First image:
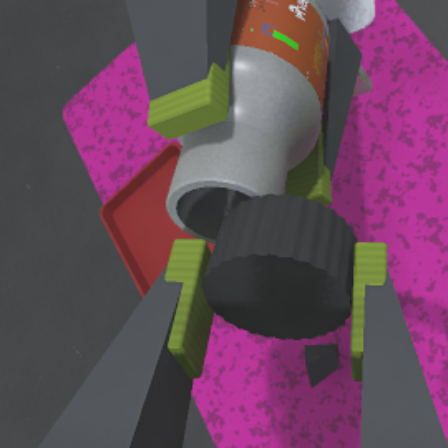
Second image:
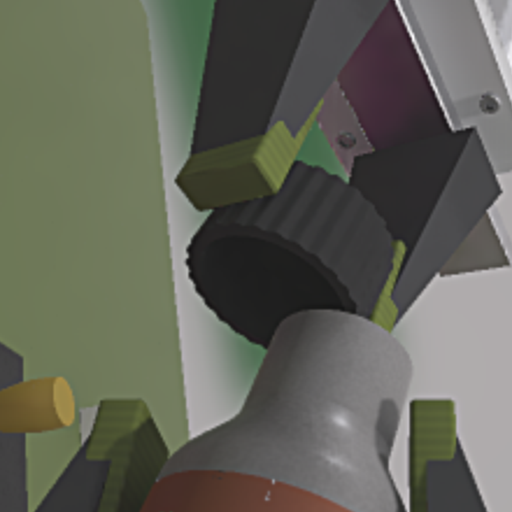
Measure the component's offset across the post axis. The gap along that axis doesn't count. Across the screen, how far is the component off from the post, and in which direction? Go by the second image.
15.4 mm to the left

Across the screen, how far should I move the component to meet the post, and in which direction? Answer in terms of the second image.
15.4 mm to the right

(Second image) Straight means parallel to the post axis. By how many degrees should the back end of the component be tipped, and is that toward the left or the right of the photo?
6°, toward the left.

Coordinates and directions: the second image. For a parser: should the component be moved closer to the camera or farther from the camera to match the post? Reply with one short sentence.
It should be moved farther from the camera.

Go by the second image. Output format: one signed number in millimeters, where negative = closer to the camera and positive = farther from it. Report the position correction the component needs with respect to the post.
5.4

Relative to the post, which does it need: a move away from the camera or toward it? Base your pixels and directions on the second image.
away
